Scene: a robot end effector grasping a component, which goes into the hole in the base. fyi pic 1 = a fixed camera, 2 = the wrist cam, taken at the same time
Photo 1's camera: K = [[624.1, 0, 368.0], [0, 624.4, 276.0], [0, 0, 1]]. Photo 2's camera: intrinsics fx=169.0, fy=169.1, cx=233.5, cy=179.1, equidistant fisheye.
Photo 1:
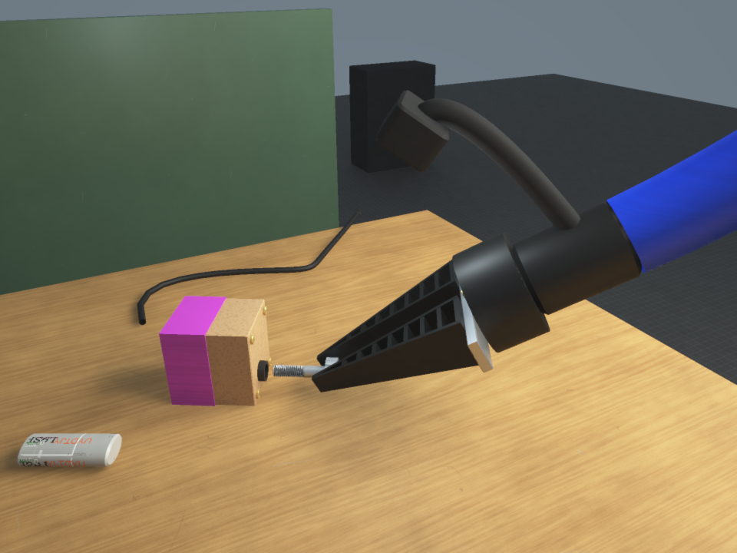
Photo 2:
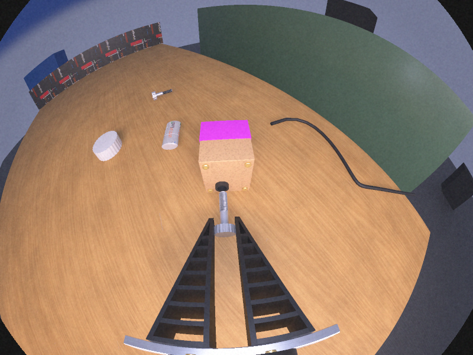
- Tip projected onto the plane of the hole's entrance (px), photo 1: [266, 370]
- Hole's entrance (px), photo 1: [266, 370]
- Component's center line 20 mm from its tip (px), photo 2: [223, 211]
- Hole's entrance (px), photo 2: [222, 188]
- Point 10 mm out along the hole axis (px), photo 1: [281, 371]

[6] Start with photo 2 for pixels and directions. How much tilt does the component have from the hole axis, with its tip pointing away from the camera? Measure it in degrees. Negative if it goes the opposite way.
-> 0
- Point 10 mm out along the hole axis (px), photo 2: [222, 197]
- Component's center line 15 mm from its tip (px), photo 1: [296, 371]
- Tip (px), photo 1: [274, 370]

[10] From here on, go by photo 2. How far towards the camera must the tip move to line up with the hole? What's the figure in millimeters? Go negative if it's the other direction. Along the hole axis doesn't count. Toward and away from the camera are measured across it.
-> -0.1

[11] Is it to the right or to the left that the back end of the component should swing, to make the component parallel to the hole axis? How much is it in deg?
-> 0°
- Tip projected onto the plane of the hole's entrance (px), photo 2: [222, 188]
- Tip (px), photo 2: [222, 193]
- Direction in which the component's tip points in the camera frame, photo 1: [-1.00, -0.02, 0.06]
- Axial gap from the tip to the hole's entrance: 5.0 mm
